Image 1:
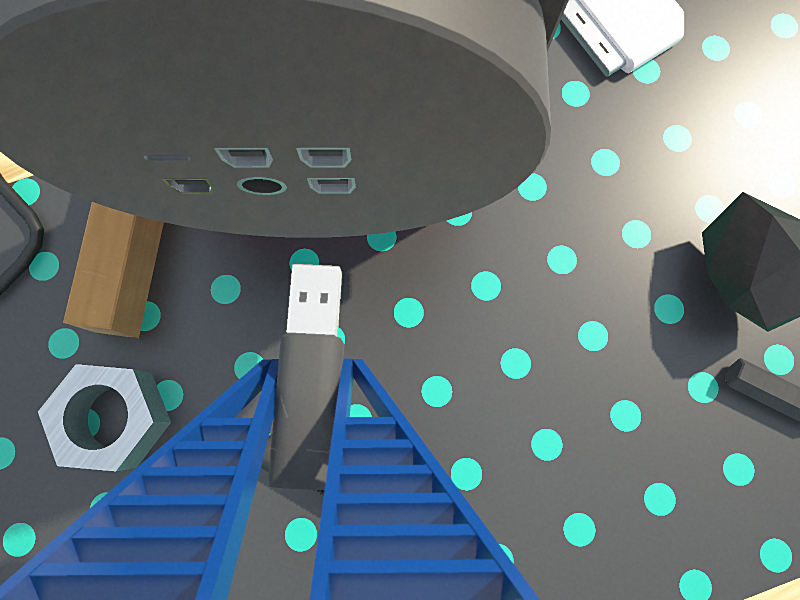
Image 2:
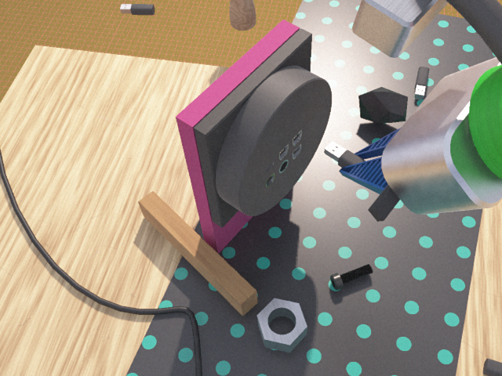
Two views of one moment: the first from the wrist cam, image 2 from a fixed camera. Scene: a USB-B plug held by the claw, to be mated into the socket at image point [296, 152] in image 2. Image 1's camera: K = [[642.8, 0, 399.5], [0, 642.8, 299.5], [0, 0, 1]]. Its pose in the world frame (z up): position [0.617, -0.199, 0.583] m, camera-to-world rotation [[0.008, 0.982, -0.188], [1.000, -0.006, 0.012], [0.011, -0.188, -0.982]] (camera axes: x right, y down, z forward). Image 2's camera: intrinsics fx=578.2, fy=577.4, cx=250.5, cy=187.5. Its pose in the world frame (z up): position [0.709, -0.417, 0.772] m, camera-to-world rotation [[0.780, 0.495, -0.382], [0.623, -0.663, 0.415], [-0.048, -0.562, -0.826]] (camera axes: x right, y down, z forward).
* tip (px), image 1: [318, 269]
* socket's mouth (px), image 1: [332, 185]
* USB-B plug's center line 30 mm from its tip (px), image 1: [304, 445]
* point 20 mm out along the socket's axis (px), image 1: [331, 275]
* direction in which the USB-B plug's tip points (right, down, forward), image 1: [0.05, -0.98, 0.19]
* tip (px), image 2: [327, 147]
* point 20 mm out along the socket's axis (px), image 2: [320, 165]
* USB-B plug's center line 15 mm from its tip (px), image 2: [346, 159]
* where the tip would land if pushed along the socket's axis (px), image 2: [297, 130]
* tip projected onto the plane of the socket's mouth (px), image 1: [321, 139]

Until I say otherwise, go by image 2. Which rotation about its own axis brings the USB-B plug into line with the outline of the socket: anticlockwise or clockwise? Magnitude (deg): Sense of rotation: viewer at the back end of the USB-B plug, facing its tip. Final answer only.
clockwise, 0.7°

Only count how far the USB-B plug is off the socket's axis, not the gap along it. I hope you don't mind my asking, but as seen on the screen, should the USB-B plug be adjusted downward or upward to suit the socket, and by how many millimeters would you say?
Downward, 13 mm

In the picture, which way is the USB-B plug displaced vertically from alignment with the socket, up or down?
Up

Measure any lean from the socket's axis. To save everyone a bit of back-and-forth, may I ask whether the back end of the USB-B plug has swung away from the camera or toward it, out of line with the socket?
Toward

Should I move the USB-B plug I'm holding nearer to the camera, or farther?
I should move it farther.

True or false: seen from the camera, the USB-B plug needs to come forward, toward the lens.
False

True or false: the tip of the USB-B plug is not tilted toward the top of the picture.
False

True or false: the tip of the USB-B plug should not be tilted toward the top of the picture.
True
